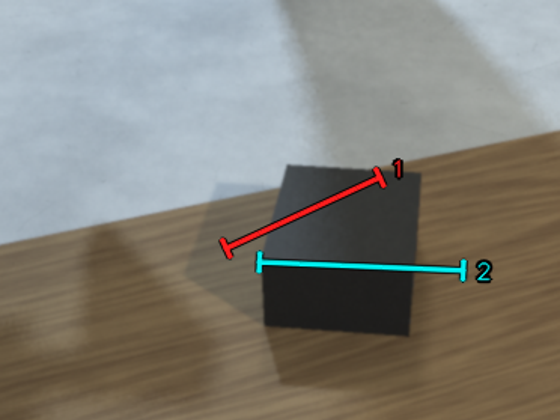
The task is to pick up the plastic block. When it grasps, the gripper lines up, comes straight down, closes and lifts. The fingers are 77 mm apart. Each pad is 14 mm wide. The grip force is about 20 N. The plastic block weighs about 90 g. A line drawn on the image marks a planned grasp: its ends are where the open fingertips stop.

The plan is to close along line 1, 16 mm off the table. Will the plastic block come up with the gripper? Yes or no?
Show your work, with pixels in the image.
Open fingertips: (226, 248) and (379, 177)
Way in: clear.
The fingers overlap it by 14 mm from their tips.
They meet a corner or a slope.
That's too steep for friction to hold.
Answer: No
